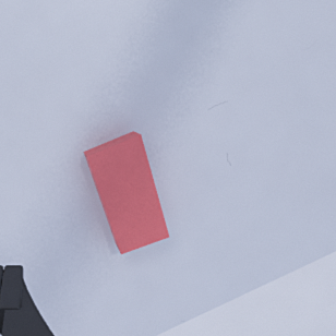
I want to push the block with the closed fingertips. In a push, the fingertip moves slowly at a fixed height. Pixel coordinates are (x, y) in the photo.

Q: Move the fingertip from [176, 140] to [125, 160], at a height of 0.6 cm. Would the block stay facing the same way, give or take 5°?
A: No.
